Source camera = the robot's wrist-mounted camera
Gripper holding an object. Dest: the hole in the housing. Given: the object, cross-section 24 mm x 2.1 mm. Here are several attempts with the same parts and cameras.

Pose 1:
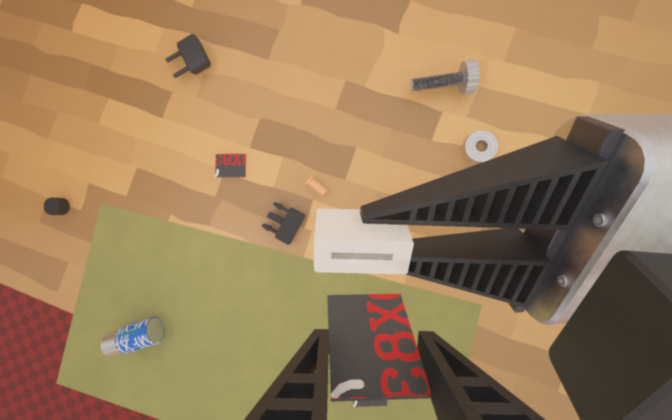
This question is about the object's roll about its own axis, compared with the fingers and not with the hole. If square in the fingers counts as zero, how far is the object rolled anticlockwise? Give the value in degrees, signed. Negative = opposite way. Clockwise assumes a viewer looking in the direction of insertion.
0
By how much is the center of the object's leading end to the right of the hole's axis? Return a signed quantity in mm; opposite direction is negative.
-0.9
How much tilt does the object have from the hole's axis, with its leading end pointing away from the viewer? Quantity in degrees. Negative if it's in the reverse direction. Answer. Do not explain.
1
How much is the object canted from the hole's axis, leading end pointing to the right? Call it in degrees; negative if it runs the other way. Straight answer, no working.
-3
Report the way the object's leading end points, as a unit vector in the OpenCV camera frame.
[-0.04, -0.52, 0.85]
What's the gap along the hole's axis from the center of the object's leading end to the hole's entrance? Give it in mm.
26.1 mm

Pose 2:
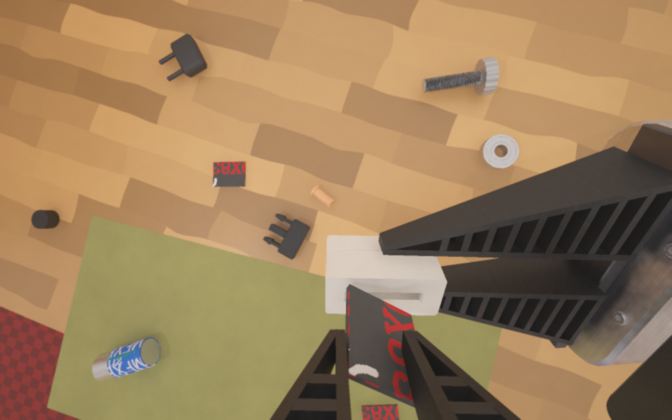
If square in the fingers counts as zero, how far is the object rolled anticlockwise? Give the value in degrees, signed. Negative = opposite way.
-29
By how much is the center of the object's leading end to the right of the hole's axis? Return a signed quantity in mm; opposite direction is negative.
-1.7
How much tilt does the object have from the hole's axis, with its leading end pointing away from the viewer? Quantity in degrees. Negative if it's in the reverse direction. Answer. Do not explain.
9
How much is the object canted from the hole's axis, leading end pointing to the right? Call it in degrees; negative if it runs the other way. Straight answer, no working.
1
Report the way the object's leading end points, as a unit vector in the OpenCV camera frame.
[0.06, -0.42, 0.91]
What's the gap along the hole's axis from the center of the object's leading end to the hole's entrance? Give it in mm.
2.7 mm

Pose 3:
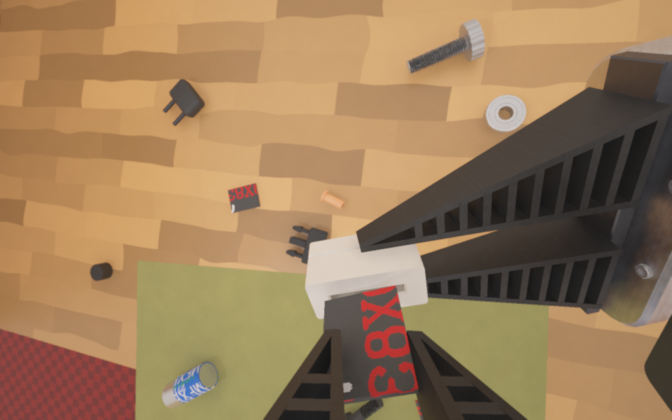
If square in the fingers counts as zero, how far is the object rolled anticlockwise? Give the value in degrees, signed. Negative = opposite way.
19
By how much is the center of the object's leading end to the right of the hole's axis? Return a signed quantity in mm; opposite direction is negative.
-2.4
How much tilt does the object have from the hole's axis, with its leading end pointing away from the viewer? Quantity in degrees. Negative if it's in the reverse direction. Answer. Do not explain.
0
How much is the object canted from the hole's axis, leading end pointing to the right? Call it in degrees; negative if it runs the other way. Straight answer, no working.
0
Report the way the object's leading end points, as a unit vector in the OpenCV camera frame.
[0.01, -0.54, 0.84]
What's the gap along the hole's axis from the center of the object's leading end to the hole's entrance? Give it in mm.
3.0 mm

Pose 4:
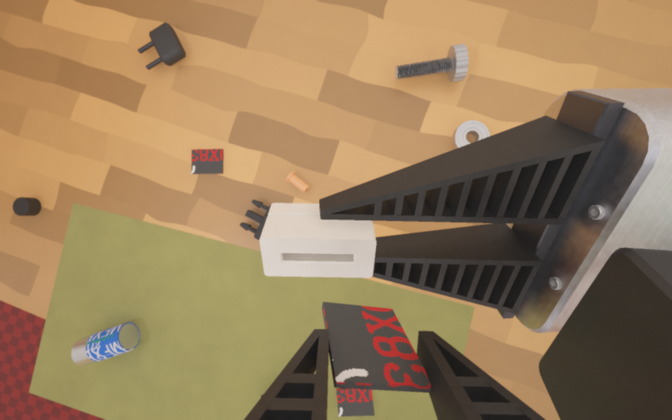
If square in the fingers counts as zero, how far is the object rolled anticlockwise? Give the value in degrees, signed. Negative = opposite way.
-10
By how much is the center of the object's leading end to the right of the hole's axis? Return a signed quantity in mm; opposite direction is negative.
13.4
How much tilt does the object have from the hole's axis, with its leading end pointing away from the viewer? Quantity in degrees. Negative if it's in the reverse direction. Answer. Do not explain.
17
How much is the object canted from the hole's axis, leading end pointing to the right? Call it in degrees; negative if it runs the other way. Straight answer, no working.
-8
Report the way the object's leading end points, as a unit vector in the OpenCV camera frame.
[-0.12, -0.28, 0.95]
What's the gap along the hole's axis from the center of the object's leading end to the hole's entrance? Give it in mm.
13.2 mm

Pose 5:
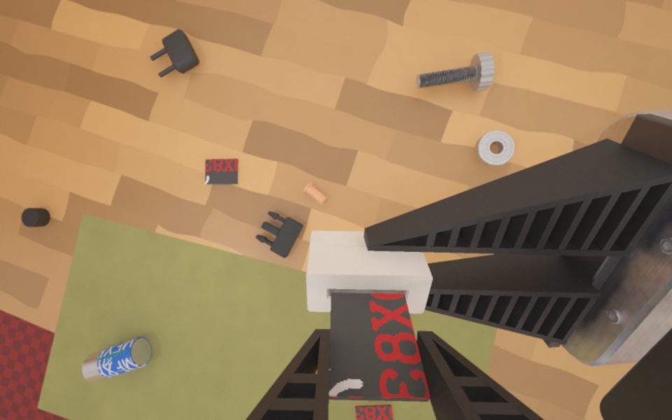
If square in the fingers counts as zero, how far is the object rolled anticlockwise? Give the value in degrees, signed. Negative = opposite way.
0
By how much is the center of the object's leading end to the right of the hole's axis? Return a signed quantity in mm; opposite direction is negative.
0.0
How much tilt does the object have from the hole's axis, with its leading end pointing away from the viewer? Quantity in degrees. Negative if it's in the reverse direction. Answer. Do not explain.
0
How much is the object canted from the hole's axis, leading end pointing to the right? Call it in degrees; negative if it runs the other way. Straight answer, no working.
0
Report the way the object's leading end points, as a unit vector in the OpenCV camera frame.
[0.01, -0.54, 0.84]
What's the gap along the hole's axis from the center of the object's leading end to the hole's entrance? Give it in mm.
0.1 mm

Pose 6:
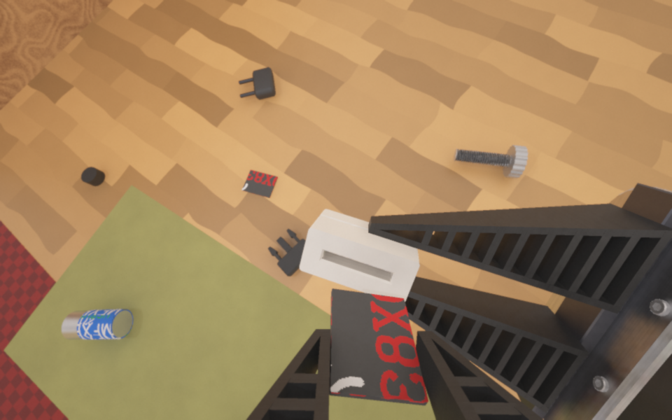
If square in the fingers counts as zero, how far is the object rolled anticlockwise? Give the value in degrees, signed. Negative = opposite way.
-10
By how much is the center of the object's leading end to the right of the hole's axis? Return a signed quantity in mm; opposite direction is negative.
5.7
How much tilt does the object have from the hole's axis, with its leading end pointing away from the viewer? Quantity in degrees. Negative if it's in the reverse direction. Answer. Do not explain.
-13
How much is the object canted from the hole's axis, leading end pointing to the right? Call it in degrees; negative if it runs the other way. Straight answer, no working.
-13
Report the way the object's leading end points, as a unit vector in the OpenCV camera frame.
[0.01, -0.54, 0.84]
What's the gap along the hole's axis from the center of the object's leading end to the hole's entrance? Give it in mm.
8.7 mm

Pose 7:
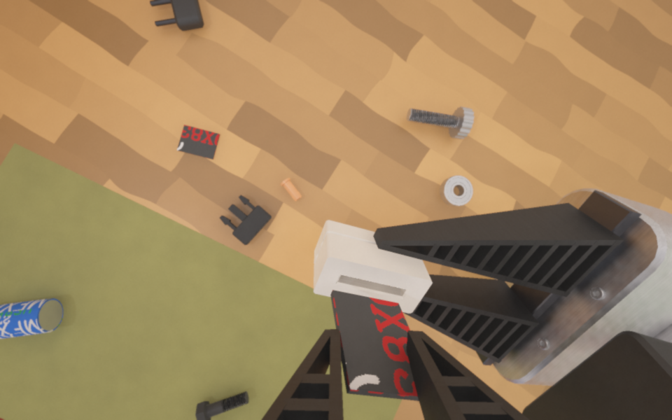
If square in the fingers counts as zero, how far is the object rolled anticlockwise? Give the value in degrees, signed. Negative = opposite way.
-20
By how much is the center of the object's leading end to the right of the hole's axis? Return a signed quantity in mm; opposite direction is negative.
-3.2
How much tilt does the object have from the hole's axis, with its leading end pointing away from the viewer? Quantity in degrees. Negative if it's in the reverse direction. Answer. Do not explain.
2
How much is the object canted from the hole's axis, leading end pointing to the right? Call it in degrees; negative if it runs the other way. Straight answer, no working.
-5
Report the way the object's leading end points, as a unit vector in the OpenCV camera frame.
[-0.12, -0.47, 0.87]
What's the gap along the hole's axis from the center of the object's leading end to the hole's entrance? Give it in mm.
8.3 mm

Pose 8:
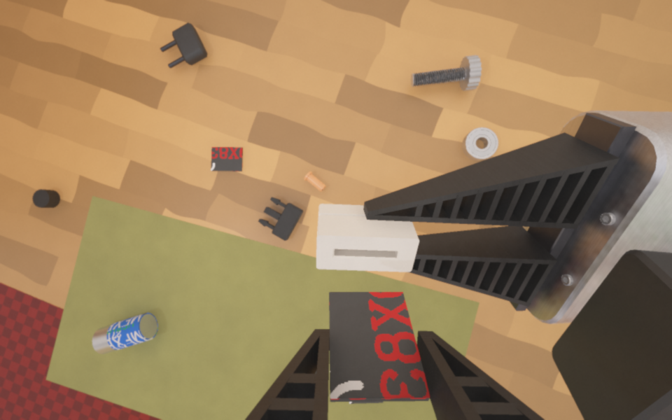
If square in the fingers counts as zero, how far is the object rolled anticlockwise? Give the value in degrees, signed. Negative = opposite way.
0
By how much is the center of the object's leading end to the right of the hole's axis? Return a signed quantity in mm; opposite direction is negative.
-1.9
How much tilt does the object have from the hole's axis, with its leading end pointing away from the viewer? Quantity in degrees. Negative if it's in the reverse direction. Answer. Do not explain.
-1
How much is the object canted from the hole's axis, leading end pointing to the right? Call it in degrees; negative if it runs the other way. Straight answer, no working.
-1
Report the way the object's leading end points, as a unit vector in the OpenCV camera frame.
[-0.01, -0.57, 0.82]
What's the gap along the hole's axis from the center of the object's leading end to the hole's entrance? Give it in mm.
24.1 mm
